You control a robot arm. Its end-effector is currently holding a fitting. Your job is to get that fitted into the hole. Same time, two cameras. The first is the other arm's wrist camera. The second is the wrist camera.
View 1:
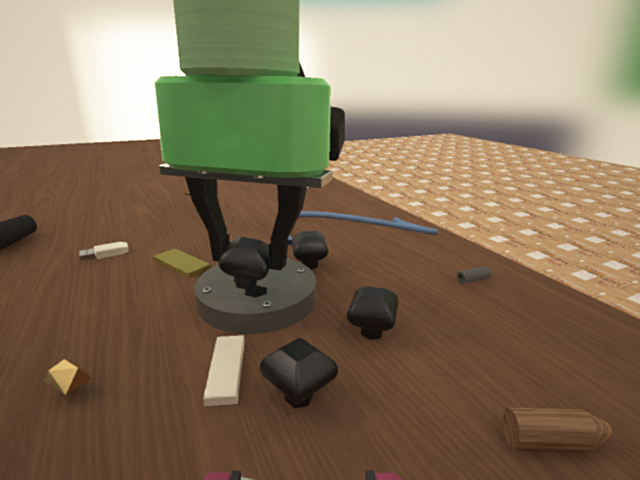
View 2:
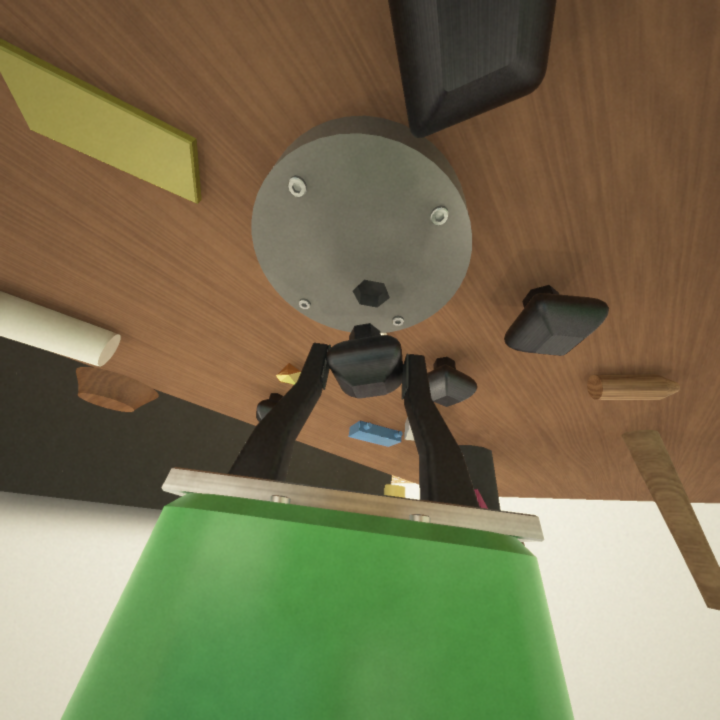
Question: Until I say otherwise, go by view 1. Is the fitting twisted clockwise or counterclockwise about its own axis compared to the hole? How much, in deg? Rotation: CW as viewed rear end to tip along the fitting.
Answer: Counterclockwise, 18°

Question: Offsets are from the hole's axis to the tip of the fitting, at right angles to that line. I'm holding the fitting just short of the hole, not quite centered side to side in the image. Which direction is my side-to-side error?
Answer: Leftward.

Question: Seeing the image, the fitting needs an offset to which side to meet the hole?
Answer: The right

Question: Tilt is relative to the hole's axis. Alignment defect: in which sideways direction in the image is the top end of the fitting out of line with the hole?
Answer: Right

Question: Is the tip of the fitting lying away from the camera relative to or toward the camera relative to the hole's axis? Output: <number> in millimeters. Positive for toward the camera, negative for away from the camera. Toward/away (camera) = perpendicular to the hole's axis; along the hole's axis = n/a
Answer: 11

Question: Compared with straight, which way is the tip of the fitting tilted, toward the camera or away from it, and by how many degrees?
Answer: Away from the camera, 5°
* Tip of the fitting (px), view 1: [244, 283]
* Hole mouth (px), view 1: [256, 291]
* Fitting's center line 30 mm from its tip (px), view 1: [249, 243]
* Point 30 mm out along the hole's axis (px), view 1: [253, 251]
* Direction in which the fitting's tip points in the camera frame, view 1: [-0.18, 0.89, 0.43]
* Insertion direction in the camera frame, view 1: [-0.01, 0.92, 0.38]
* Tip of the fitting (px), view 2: [364, 332]
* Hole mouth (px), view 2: [371, 294]
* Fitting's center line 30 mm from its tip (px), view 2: [369, 389]
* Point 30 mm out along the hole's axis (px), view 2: [364, 347]
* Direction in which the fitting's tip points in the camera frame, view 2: [-0.07, -0.84, 0.54]
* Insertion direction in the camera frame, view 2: [0.11, -0.83, 0.54]
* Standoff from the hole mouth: 12 mm
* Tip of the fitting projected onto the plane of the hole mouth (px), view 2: [366, 313]
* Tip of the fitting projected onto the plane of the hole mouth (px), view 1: [246, 300]

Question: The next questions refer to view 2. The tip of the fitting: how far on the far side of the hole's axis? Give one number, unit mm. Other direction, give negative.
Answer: 13
